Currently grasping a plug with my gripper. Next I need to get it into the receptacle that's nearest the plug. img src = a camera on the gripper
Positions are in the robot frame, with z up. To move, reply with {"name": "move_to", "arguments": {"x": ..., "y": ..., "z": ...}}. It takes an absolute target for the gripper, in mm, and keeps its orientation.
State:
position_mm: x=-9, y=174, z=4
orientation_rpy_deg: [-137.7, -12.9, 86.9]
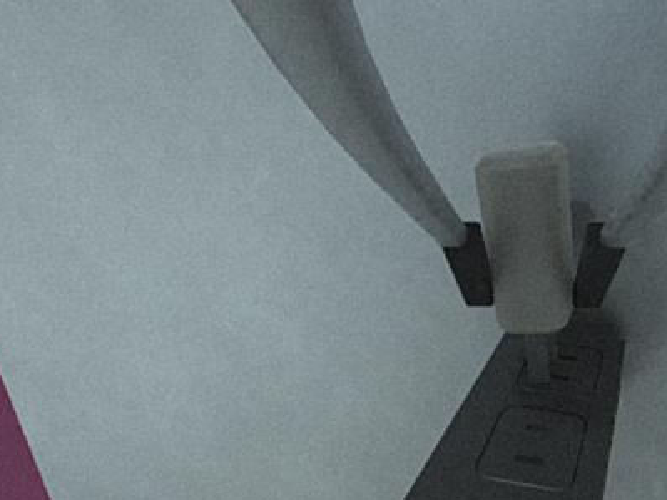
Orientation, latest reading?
[-137.7, -12.9, 86.9]
